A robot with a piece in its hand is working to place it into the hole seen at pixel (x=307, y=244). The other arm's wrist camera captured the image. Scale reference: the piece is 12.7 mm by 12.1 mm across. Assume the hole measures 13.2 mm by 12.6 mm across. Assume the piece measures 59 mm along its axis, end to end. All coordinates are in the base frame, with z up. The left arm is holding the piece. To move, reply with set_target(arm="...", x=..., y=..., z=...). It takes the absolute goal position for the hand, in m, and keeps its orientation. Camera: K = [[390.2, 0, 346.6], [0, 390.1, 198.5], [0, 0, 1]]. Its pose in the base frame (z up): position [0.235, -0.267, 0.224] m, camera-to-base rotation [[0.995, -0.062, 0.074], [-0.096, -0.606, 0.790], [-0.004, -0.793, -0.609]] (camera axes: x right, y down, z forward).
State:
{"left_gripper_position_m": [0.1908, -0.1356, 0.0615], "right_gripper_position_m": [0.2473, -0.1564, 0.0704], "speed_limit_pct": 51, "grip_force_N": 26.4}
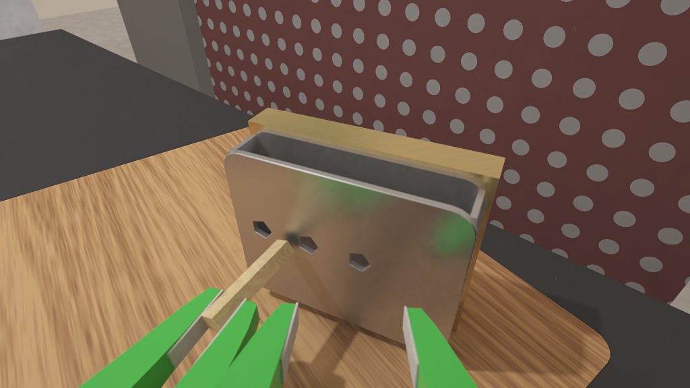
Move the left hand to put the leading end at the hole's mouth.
set_target(arm="left", x=0.2036, y=-0.1389, z=0.0654)
